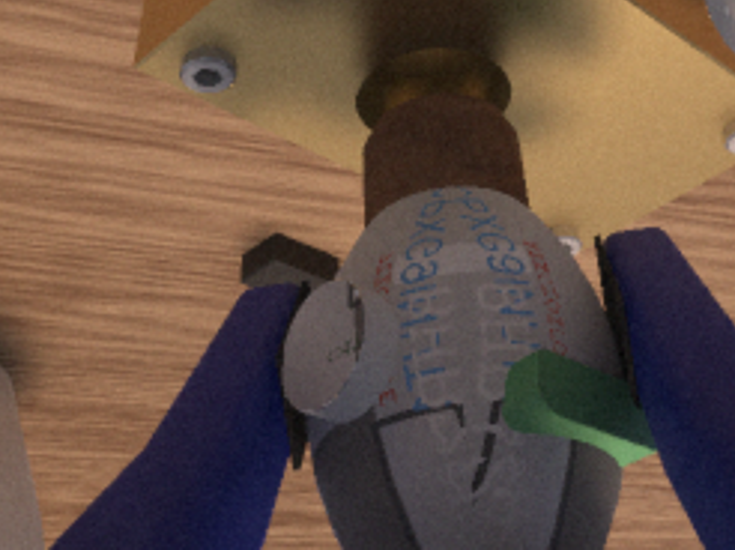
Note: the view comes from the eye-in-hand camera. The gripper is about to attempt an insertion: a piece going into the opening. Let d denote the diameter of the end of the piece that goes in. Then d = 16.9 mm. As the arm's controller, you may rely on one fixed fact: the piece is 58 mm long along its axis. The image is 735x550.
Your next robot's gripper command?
Shift the piece 2 mm to the near side. Then slide it straight in.
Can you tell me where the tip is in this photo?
(439, 134)
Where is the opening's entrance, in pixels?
(434, 99)
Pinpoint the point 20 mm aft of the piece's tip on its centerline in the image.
(457, 312)
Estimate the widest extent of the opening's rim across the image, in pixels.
156 px
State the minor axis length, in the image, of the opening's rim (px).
95 px
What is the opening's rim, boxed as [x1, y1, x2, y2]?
[355, 48, 511, 145]
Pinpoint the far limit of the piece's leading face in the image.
(443, 172)
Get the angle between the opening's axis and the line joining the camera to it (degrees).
53°
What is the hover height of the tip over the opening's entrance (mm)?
3 mm
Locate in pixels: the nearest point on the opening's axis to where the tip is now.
(436, 125)
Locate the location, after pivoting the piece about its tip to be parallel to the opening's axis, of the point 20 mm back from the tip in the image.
(457, 312)
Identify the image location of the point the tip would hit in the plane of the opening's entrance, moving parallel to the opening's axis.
(436, 108)
